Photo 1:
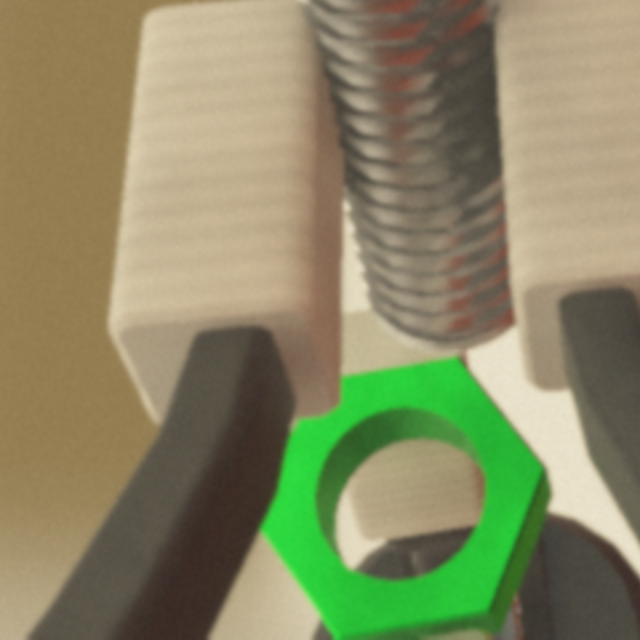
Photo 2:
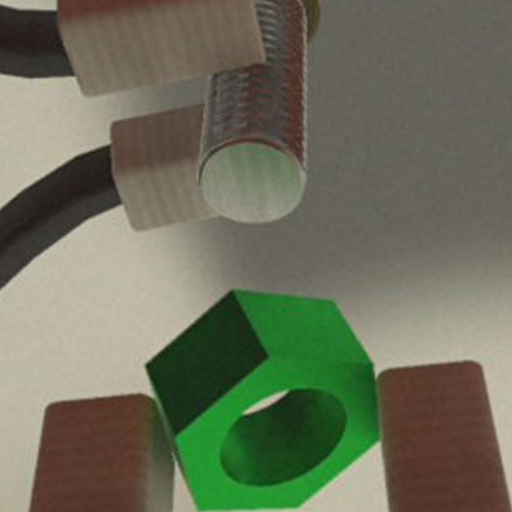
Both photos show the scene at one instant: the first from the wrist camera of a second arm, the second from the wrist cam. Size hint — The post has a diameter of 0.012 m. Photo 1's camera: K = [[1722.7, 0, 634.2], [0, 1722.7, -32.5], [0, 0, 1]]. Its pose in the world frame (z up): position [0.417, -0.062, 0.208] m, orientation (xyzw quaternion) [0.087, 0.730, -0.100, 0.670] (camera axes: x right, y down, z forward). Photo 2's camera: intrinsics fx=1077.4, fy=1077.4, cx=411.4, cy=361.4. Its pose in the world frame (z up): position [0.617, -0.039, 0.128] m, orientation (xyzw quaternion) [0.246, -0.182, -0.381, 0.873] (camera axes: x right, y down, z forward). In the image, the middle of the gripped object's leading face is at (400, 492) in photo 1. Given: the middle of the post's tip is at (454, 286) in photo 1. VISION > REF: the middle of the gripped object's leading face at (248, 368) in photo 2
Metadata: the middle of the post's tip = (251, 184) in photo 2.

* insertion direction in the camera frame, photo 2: [-0.07, -0.73, 0.68]
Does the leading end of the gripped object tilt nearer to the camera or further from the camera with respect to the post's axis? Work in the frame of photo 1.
nearer
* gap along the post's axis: 21.2 mm
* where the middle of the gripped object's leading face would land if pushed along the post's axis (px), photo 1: (357, 308)
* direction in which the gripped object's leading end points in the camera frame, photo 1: [-0.01, -0.48, -0.88]
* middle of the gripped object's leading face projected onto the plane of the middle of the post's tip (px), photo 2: (255, 230)
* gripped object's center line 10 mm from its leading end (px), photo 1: (416, 518)
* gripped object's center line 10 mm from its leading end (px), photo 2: (283, 437)
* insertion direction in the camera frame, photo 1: [-0.05, -0.77, -0.63]
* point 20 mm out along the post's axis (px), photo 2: (244, 313)
